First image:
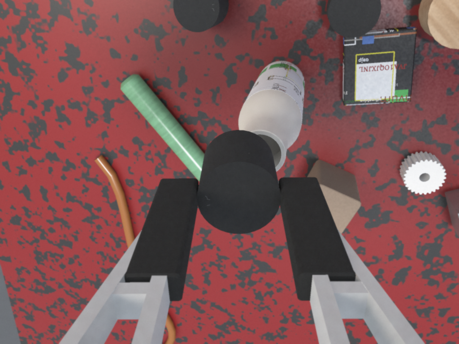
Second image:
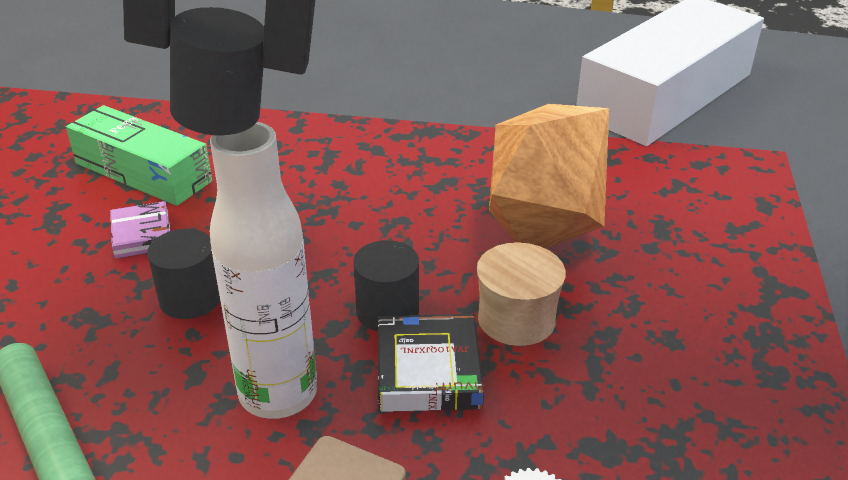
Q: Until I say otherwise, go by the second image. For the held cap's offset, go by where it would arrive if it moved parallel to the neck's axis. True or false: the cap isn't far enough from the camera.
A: False

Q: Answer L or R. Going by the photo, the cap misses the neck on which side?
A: L

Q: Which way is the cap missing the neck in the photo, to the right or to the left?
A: It's missing it to the left.

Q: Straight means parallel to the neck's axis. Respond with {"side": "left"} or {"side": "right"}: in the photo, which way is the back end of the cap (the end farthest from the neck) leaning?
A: {"side": "right"}

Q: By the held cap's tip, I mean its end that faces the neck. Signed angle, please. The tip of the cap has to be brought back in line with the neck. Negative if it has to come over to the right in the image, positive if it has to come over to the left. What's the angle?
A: -9°

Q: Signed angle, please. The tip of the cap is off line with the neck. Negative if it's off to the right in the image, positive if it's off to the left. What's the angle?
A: 9°

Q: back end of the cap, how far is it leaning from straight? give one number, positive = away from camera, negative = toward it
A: -3°
